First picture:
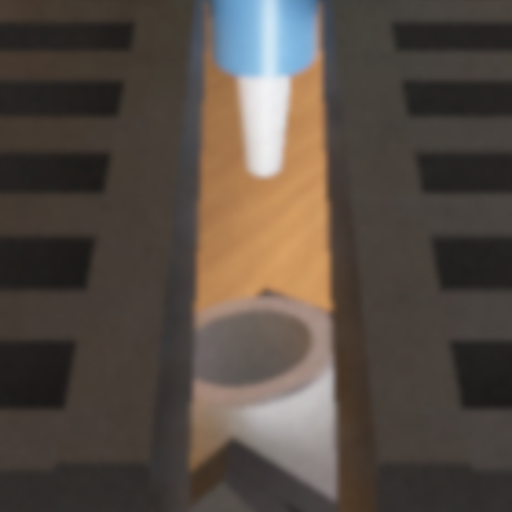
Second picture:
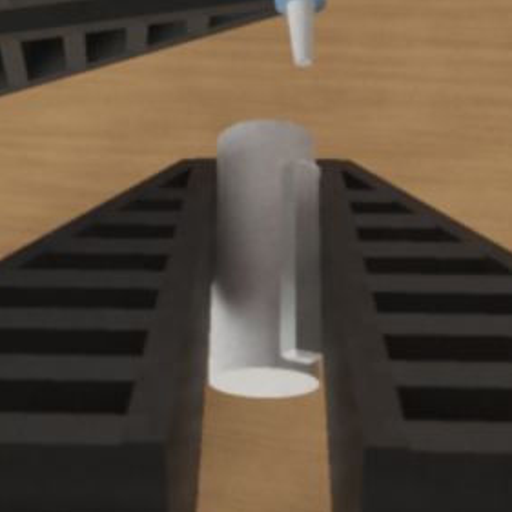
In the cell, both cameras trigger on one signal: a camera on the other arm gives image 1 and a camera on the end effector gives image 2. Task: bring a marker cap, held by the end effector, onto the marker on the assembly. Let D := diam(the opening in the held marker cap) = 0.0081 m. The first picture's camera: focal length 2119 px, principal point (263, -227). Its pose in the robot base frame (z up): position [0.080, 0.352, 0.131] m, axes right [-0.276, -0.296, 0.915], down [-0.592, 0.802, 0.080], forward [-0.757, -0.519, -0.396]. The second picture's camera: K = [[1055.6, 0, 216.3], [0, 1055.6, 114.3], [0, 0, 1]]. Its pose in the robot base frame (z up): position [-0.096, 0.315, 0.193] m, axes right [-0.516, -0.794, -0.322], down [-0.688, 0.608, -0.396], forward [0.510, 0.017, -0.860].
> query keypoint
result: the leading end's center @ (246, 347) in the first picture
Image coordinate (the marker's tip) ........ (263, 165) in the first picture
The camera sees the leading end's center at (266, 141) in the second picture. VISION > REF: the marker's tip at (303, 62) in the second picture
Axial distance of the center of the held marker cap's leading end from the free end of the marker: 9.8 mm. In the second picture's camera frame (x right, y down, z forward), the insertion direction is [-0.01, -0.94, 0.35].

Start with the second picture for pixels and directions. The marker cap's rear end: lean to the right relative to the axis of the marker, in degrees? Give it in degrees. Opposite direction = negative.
-2
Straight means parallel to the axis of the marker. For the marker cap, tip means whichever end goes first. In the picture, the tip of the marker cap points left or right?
right
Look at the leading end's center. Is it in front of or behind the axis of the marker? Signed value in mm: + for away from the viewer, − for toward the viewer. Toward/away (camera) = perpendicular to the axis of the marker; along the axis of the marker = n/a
0.3
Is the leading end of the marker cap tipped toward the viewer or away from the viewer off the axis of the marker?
Away
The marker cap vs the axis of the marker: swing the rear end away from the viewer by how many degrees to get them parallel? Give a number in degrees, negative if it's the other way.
9
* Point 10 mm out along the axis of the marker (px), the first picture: (263, 304)
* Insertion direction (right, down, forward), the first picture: [0.00, -0.93, -0.37]
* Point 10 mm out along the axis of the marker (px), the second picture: (306, 140)
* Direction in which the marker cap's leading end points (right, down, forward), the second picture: [0.03, -0.87, 0.48]
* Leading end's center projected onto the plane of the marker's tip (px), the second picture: (264, 65)
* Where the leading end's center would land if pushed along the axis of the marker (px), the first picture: (246, 208)
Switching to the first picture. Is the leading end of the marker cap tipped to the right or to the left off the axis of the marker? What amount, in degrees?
Left, 8°
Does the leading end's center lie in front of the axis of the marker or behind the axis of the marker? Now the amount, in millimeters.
In front, 4.6 mm
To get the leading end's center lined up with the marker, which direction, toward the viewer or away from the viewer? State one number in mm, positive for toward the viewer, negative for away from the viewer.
-4.6
